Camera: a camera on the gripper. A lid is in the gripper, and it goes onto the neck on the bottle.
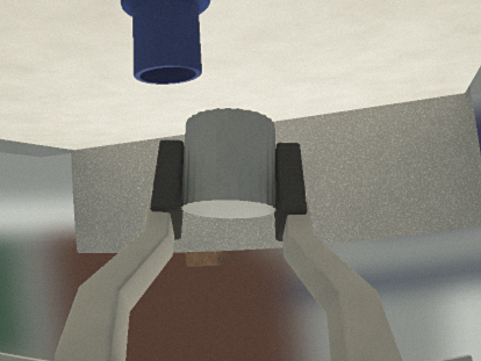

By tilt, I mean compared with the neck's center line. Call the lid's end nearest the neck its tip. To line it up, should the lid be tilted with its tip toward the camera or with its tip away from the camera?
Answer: Tilt it 11.7° with its tip toward the camera.

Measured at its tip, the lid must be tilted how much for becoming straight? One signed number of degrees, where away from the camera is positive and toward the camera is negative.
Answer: -11.7°

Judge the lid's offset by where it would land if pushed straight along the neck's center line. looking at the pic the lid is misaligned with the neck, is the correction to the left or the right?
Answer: to the left

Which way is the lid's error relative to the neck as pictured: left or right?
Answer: Right

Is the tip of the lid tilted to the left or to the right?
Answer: The tip is tilted to the right.

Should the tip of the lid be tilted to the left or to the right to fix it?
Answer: The tip should be tilted to the left.

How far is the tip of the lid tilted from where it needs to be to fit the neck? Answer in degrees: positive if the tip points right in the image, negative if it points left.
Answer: +6.3°
